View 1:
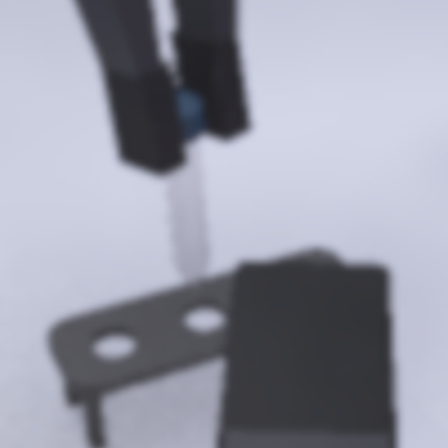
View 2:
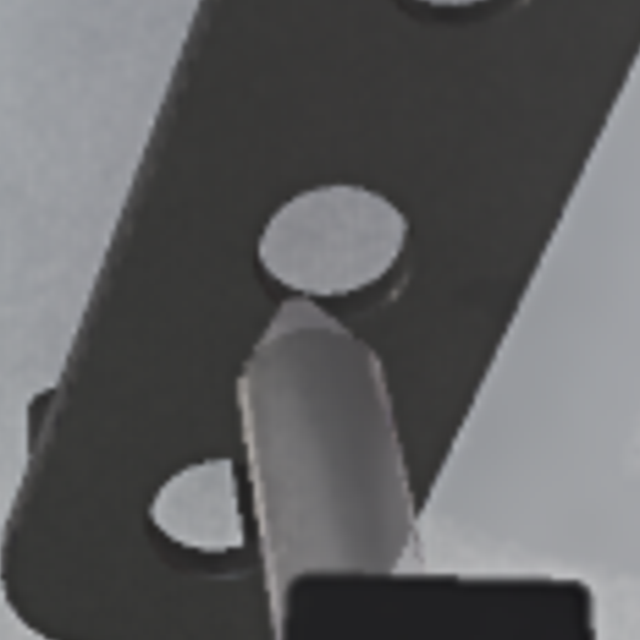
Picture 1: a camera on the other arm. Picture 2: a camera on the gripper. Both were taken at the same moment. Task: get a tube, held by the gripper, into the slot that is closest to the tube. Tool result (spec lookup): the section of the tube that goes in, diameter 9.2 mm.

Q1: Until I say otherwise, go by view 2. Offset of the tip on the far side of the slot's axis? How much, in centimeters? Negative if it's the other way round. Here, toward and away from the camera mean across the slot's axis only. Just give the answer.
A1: -0.1

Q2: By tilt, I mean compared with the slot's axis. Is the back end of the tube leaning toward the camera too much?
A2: No

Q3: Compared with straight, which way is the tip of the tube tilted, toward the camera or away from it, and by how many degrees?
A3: Toward the camera, 3°
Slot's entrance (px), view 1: [204, 314]
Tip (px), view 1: [194, 285]
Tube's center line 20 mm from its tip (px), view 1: [188, 222]
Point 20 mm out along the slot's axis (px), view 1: [201, 251]
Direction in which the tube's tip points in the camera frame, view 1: [0.00, 0.78, 0.62]
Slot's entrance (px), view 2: [336, 255]
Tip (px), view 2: [297, 311]
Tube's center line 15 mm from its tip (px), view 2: [323, 450]
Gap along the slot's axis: 0.7 cm
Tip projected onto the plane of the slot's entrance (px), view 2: [286, 255]
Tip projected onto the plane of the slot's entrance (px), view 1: [195, 307]

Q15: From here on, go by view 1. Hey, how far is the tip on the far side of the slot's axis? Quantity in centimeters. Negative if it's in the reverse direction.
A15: 0.3

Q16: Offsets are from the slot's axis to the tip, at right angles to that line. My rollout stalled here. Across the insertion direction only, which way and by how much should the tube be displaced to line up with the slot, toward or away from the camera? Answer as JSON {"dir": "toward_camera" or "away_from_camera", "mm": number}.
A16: {"dir": "toward_camera", "mm": 3}
